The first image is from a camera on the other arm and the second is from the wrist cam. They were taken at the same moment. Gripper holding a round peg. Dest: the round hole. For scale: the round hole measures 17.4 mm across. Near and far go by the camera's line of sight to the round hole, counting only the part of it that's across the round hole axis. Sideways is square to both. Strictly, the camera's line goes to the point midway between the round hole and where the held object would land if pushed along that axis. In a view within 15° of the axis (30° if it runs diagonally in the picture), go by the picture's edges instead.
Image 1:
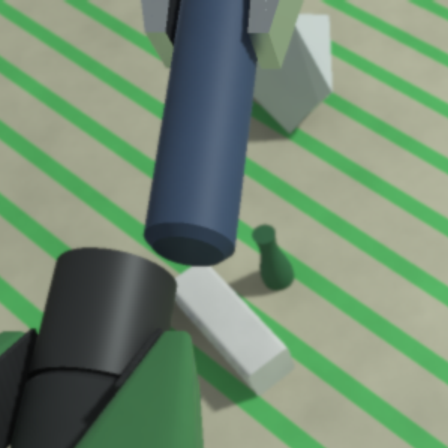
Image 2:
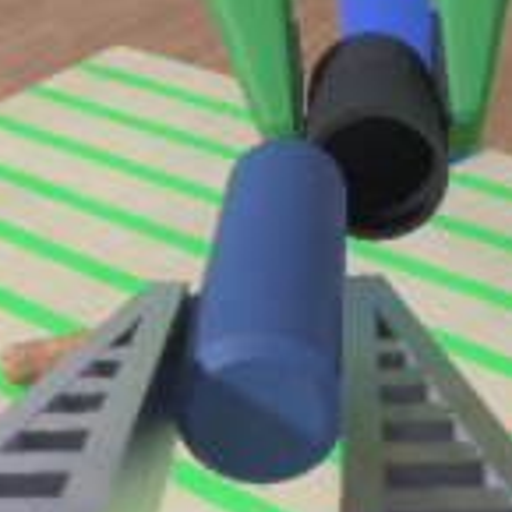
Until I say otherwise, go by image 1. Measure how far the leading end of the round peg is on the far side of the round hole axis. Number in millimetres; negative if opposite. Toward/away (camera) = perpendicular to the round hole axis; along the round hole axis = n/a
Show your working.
Image 1: tip at [188, 252], round hole at [118, 276]
Image 2: tip at [286, 190], round hole at [375, 175]
Let g be the gap along the axis, d the offset away from image 1's camera, and s the offset to the right in image 1
s ≈ 10.8 mm
In image 1 it looks 6.9 mm out along the axis: 0.91 g - 0.42 d + 0.02 s = 6.9
In image 2 it looks 1.1 mm out along the axis: 0.4 g + 0.84 d + 0.37 s = 1.1
Solving: g = 4.7 mm, d = -5.7 mm
Final answer: -5.7
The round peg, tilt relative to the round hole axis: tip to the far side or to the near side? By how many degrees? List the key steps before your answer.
Tip at [188, 252]
50 mm back along its center line: [220, 27]
If it were straight, that would be at [224, 40]
The difference has a component of 12.0 px to the near side
At about 3.68 px/mm, that's 12.0 / 3.68 = 3.3 mm
Its tail end leans asin(3.3 / 50) = 4° that way, so its tip points to the far side
Final answer: far side, 4°
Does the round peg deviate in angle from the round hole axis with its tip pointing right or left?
right
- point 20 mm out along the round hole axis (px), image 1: [138, 182]
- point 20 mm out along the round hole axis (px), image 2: [380, 239]
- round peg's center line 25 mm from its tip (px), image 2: [277, 262]
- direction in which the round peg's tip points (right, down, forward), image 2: [0.03, -0.34, 0.94]
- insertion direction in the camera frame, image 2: [0.02, -0.40, 0.91]
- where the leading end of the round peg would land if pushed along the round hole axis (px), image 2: [287, 175]
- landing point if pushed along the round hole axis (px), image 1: [184, 276]
